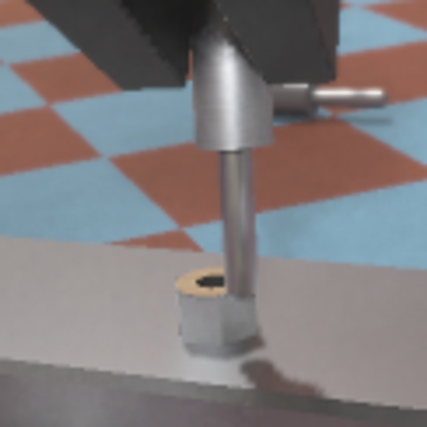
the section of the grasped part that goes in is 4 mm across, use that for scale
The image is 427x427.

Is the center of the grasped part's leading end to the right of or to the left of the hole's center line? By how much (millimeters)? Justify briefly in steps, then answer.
Tip at (242, 297), hole at (214, 281)
Gap along the axis ≈ 0.4 mm
Pushed straight in, it lands at (242, 300)
Its miss has a component of 26.9 px to the right
Scale that way ≈ 8.31 px/mm
Offset = 26.9 / 8.31 = 3.2 mm
=> Right, 3.2 mm
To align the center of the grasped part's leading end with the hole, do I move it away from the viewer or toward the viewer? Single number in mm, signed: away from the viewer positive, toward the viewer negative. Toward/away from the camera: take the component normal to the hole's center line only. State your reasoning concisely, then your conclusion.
Tip at (242, 297), hole at (214, 281)
Gap along the axis ≈ 0.4 mm
Pushed straight in, it lands at (242, 300)
Its miss has a component of 21.1 px toward the viewer
Scale that way ≈ 3.07 px/mm
Offset = 21.1 / 3.07 = 6.9 mm
=> 6.9
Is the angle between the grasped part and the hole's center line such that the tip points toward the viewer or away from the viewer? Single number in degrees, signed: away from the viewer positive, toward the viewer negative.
-9
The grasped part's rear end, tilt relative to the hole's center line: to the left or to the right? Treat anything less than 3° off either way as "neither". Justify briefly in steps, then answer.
Tip at (242, 297)
30 mm back along its center line: (229, 37)
If it were straight, that would be at (222, 43)
The difference has a component of 7.7 px to the right
At about 9.03 px/mm, that's 7.7 / 9.03 = 0.9 mm
Its rear end leans asin(0.9 / 30) = 2° that way, so its tip points to the left
=> neither
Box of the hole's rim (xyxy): [195, 274, 232, 288]
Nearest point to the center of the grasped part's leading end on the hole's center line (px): (213, 278)
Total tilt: 9°
